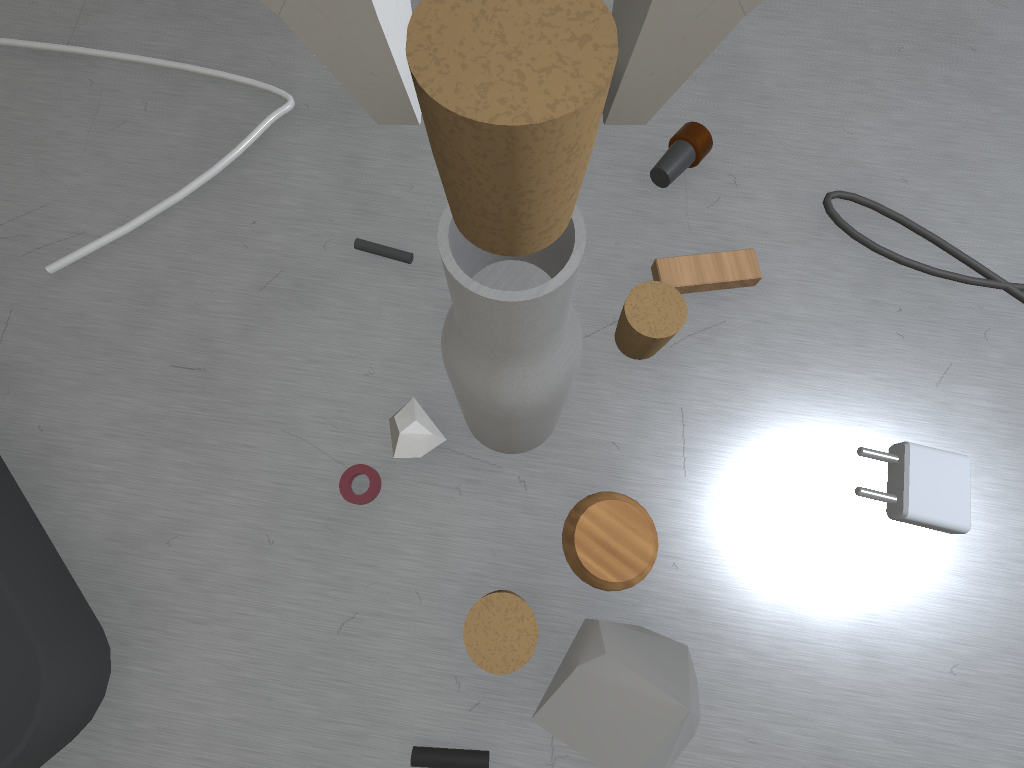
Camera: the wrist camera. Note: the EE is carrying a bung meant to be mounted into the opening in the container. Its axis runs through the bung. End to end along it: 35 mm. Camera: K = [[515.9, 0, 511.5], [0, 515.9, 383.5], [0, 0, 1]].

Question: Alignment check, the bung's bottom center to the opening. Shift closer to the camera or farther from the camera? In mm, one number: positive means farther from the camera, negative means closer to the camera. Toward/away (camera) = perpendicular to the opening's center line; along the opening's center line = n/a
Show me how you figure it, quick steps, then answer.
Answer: Bottom at (512, 202), opening at (511, 233)
Gap along the axis ≈ 11.1 mm
Pushed straight in, it lands at (512, 233)
Its miss has a component of 0.1 px closer to the camera
Scale that way ≈ 4.0 px/mm
Offset = 0.1 / 4.0 = 0.0 mm
So: 0.0
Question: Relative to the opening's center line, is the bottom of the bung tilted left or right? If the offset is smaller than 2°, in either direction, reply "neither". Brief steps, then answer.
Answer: Bottom at (512, 202)
30 mm back along its center line: (512, 69)
If it were straight, that would be at (512, 69)
The difference has a component of 0.0 px left
At about 7.04 px/mm, that's 0.0 / 7.04 = 0.0 mm
Its tail end leans asin(0.0 / 30) = 0° that way
So: neither
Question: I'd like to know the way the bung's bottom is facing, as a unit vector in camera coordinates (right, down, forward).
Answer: [0.00, 0.29, 0.96]
